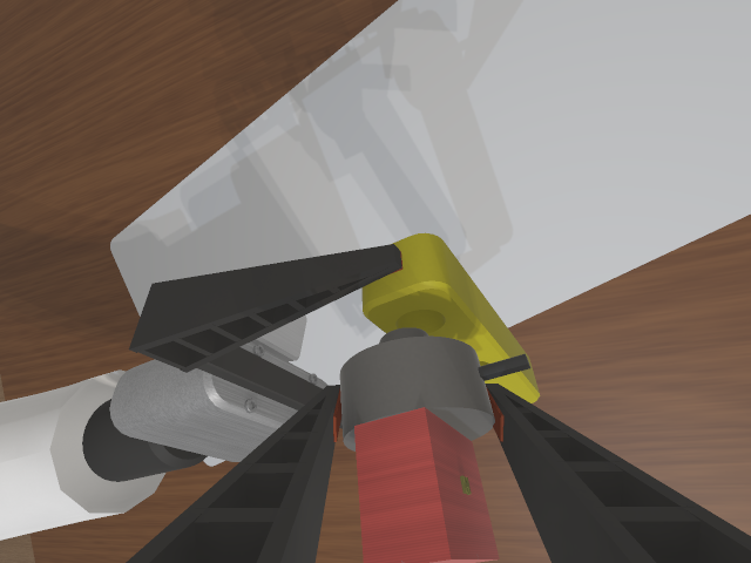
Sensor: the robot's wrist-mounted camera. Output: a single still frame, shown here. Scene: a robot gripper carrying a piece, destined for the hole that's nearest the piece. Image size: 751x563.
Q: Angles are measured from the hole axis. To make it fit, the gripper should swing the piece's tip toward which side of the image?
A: Right

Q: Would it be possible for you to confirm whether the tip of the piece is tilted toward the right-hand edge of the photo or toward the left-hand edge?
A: It is tilted toward the left-hand edge.

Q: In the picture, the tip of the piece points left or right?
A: left

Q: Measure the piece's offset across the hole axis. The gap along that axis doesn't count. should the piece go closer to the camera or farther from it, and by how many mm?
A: farther from the camera, 2.6 mm

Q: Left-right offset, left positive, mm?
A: 4.6 mm
